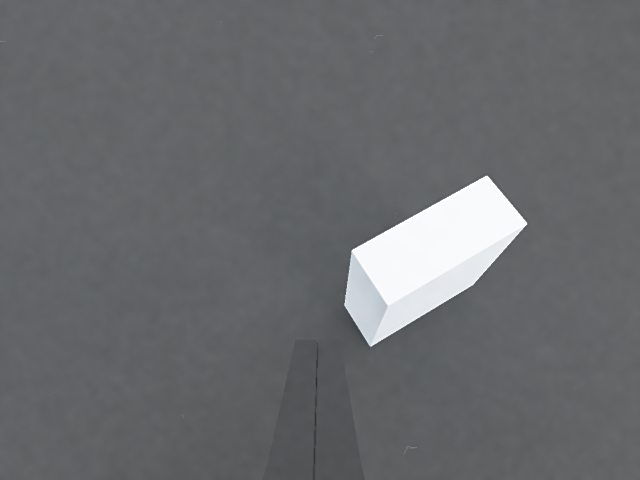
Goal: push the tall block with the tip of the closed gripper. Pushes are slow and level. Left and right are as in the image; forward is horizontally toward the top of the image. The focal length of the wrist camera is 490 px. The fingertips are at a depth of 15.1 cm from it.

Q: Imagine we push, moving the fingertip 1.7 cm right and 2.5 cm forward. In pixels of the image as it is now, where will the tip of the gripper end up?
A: [369, 276]

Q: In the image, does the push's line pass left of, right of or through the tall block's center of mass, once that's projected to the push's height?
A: Left of it

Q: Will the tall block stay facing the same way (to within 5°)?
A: No.
